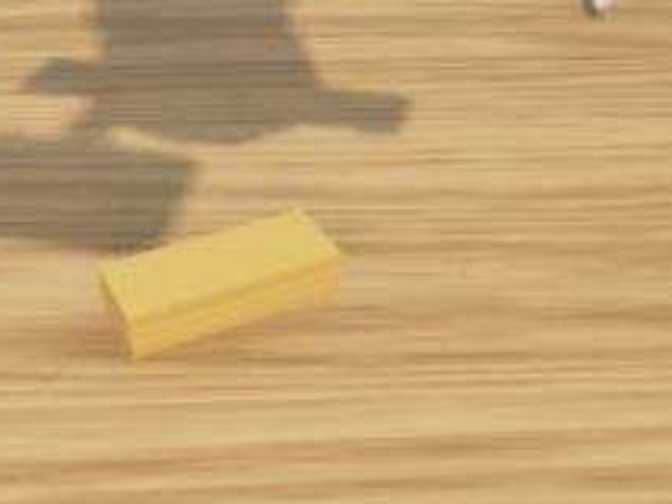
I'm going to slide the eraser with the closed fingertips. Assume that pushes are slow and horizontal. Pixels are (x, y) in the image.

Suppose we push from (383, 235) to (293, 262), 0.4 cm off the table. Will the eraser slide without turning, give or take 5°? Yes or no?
Yes
